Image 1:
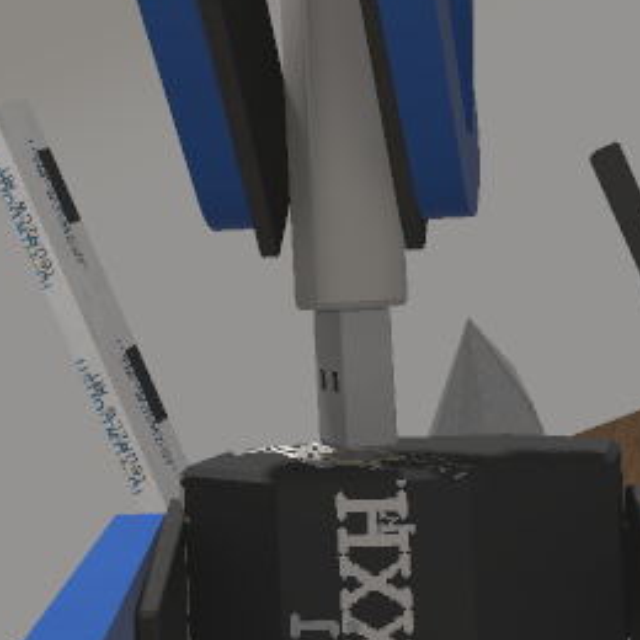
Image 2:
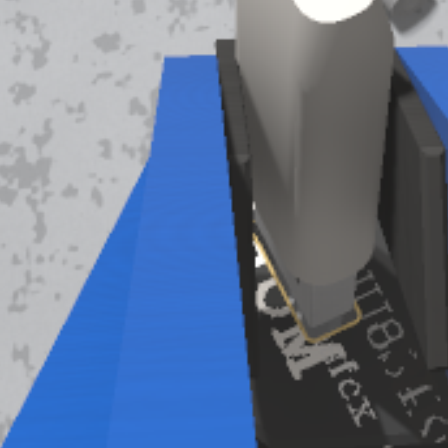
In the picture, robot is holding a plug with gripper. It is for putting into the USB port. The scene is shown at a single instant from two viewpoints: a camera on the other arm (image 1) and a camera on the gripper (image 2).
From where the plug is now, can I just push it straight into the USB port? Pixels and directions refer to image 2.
Yes. It's lined up and straight, so guide it straight in.

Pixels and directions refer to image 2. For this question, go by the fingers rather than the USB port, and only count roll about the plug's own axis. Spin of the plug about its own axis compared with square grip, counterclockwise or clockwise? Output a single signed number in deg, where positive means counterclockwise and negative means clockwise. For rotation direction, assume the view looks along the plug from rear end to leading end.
23
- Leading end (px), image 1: [357, 444]
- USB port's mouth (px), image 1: [358, 455]
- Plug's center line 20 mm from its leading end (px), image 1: [345, 218]
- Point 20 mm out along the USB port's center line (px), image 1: [347, 229]
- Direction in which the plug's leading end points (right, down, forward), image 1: [0.05, 0.99, -0.11]
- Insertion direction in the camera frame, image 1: [0.05, 0.99, -0.11]
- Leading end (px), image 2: [302, 262]
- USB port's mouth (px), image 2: [304, 269]
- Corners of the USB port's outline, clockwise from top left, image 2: [249, 223], [297, 201], [360, 318], [310, 341]
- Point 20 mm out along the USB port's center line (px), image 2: [308, 172]
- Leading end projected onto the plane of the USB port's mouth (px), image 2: [302, 267]
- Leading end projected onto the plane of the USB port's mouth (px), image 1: [358, 455]

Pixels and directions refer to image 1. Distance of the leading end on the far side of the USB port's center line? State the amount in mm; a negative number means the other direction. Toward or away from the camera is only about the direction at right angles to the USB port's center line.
0.3
